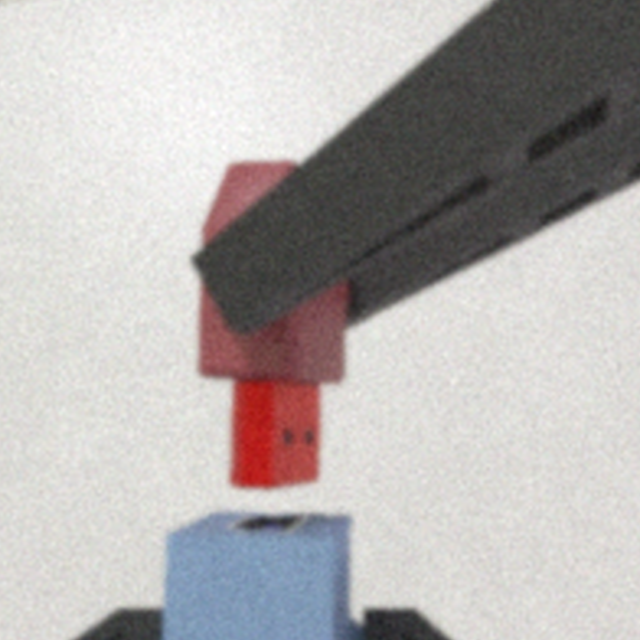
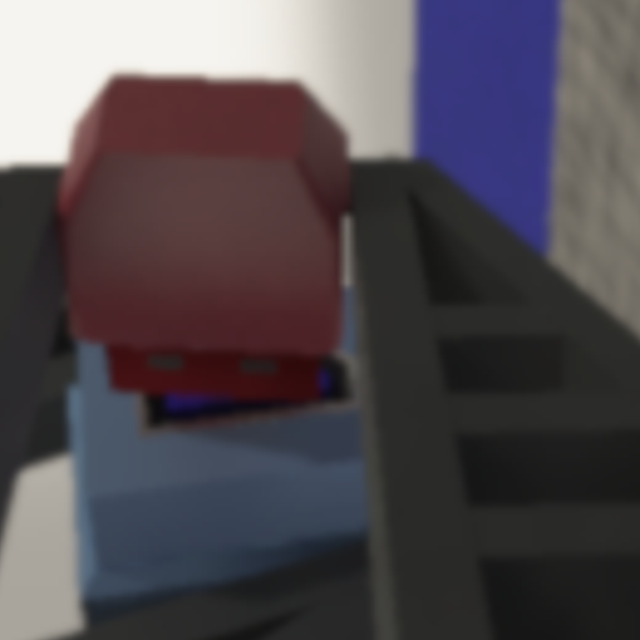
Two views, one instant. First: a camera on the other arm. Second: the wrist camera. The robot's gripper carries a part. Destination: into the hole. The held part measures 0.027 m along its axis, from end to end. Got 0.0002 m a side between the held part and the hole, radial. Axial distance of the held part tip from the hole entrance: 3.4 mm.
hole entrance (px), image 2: [247, 383]
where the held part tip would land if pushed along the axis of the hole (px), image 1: [272, 525]
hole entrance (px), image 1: [268, 523]

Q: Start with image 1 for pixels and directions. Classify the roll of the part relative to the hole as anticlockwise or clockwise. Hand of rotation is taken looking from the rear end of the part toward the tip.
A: clockwise
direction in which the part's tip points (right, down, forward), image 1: [-0.02, 1.00, -0.06]
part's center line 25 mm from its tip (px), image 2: [203, 140]
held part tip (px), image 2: [217, 368]
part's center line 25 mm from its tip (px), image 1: [279, 200]

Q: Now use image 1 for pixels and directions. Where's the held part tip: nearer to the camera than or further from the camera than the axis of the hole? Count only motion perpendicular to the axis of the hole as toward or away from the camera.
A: nearer

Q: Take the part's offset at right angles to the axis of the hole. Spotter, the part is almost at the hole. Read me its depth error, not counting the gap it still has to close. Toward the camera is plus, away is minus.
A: +2.1 mm

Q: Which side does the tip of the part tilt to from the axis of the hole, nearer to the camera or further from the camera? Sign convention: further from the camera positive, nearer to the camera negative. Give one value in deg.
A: 0
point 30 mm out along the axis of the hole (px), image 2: [234, 110]
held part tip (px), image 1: [272, 485]
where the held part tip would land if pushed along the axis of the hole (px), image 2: [219, 395]
